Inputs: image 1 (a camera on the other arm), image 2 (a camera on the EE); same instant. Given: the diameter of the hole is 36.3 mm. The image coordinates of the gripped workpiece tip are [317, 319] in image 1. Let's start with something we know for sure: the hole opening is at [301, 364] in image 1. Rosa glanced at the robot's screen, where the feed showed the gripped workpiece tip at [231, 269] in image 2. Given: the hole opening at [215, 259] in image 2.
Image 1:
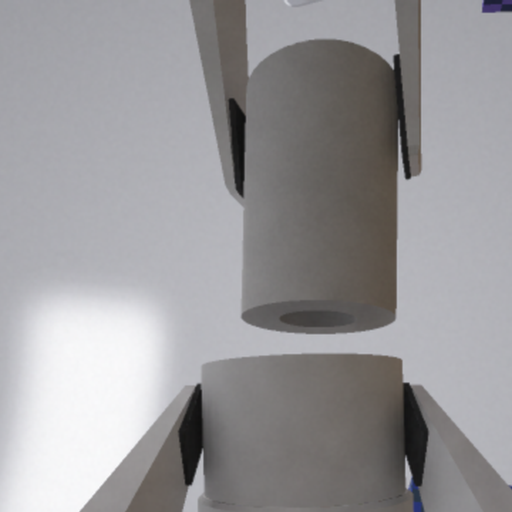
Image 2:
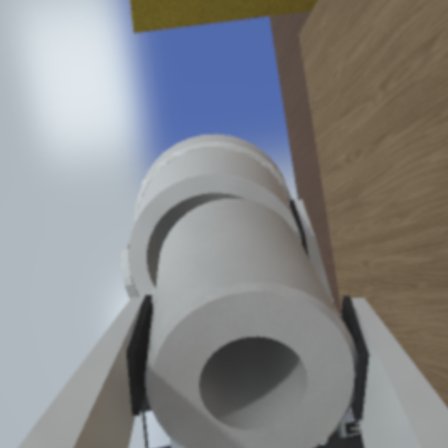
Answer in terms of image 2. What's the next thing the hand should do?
Tilt the gripped workpiece's tail end 2 degrees to the left and 3 degrees further from the camera, pivoting on its tip. Move the gripped workpiece 0.39 cm to the left and 0.15 cm further from the camera. Then slide it straight in.
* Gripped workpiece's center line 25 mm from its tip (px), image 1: [319, 214]
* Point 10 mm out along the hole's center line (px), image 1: [300, 321]
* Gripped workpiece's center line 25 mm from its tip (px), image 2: [239, 311]
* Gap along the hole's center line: 1.05 cm
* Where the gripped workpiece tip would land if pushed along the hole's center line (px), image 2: [229, 253]
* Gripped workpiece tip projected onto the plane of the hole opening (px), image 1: [319, 364]

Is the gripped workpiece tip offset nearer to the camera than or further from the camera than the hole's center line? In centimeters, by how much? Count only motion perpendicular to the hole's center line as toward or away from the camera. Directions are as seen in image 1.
0.07 cm further
